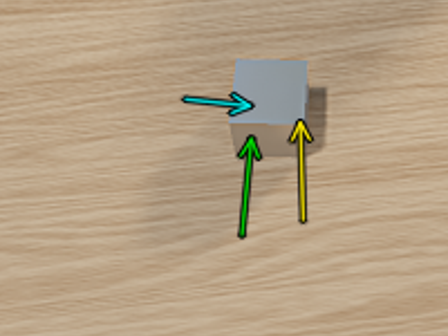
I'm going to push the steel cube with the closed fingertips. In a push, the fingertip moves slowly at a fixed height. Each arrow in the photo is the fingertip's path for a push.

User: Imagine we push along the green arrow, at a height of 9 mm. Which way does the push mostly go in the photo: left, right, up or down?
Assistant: up

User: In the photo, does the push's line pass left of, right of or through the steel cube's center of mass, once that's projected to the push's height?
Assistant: Left of it

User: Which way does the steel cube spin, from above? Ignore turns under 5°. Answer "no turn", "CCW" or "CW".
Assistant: CW
